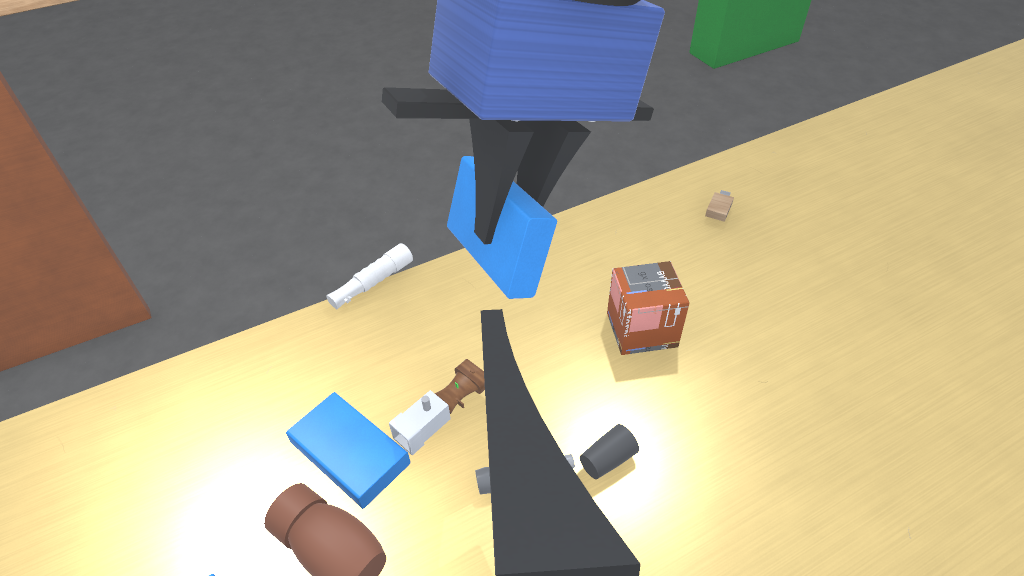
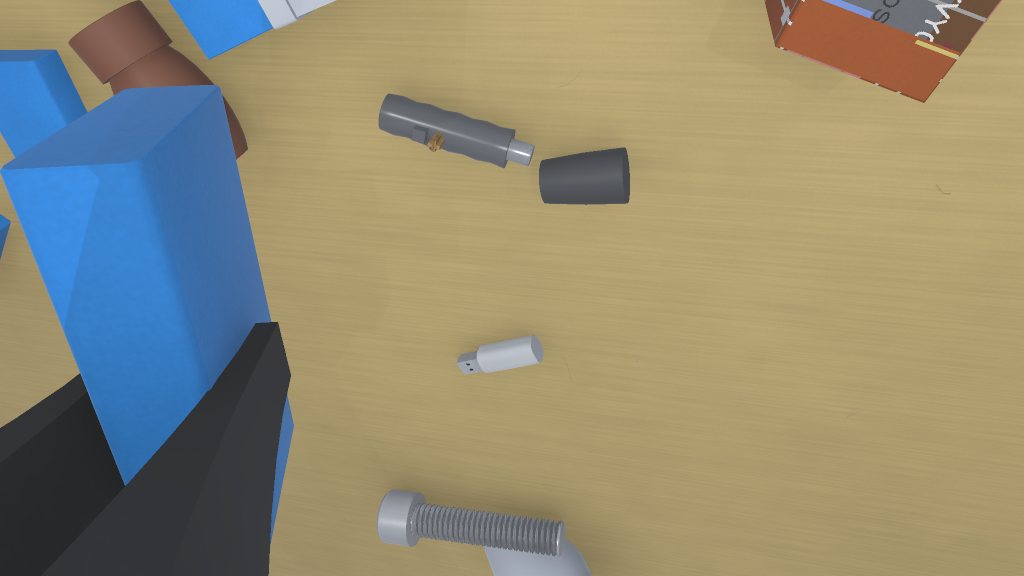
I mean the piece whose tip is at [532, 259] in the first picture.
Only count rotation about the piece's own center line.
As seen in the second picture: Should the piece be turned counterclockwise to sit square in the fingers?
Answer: no
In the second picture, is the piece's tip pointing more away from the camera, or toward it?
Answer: away
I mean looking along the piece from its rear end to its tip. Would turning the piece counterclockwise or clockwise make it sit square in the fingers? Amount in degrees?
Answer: 5° clockwise
